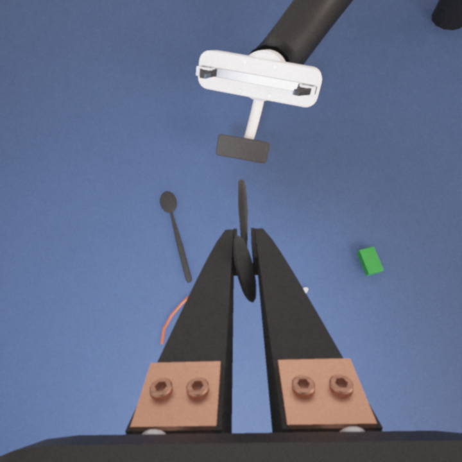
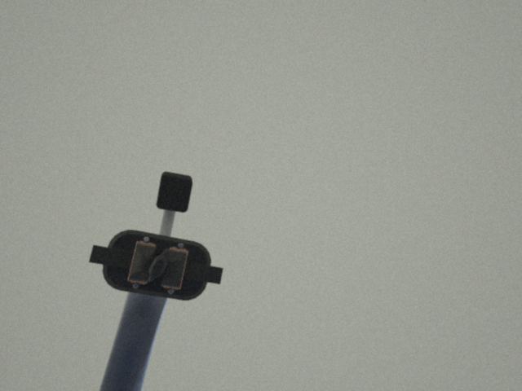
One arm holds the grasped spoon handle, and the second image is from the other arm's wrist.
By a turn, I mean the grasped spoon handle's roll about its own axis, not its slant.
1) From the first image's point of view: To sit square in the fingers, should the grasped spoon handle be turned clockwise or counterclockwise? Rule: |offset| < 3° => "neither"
Clockwise
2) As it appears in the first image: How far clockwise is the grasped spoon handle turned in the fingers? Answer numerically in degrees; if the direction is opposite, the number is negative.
-17
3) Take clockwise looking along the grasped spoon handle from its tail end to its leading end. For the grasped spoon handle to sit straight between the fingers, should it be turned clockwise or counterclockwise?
Clockwise
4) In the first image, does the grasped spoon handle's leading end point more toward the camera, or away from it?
Away
